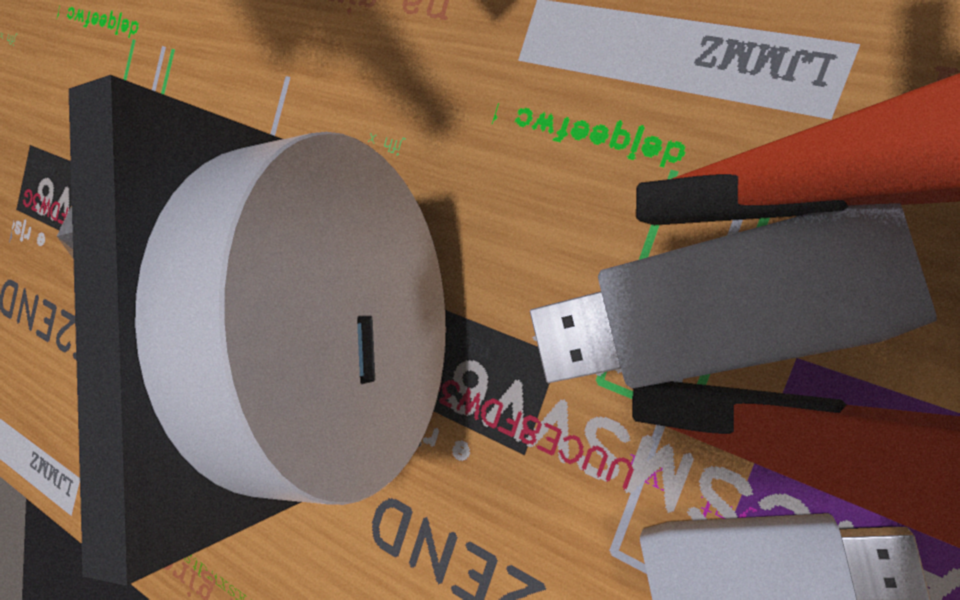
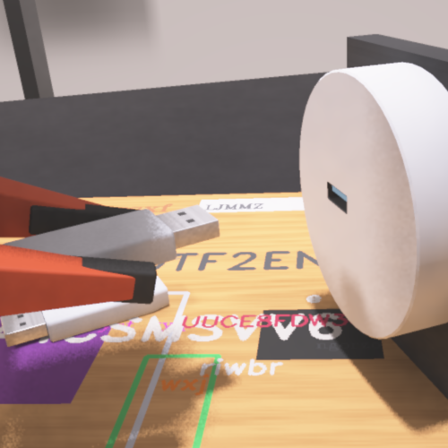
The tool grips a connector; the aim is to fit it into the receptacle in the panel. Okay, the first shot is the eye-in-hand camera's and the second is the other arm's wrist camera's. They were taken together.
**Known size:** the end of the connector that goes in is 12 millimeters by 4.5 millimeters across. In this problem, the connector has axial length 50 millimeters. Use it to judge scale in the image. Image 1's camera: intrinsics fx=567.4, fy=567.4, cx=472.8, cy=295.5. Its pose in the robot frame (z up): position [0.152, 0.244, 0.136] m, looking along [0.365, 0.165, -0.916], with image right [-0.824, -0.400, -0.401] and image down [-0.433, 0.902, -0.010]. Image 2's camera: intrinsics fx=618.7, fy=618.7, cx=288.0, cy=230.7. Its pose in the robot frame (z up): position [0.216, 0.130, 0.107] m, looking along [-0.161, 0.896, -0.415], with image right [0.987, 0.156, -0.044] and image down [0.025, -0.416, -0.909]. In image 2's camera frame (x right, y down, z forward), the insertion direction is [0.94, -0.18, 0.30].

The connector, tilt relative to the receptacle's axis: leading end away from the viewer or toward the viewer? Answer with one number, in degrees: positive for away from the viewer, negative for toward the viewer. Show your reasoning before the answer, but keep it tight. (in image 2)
If it were straight, the connector would be seen about 80° from end-on
It's seen about 70° from end-on
Its rear end leans 80 - 70 = 10° toward the viewer, so its leading end points away from the viewer
Answer: 10

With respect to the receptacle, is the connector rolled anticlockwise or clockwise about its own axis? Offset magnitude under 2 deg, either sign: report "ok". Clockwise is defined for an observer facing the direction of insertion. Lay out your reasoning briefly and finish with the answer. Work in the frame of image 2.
Across its leading end, its midline runs from (208, 211) to (210, 228)
Matched to the receptacle, that would run from (208, 211) to (210, 228)
So it's rolled about 0°
Answer: ok
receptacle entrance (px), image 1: (366, 349)
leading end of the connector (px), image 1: (541, 345)
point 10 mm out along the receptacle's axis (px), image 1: (413, 347)
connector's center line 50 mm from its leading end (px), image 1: (907, 261)
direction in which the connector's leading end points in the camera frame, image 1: [-0.89, 0.25, 0.38]
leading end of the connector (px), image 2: (209, 220)
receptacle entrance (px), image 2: (336, 197)
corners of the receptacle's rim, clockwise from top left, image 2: (327, 180), (347, 196), (347, 215), (327, 198)
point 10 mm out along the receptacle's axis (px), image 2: (300, 204)
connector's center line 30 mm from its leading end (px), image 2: (84, 253)
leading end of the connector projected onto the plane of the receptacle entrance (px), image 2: (336, 197)
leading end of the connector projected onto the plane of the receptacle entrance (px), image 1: (366, 350)
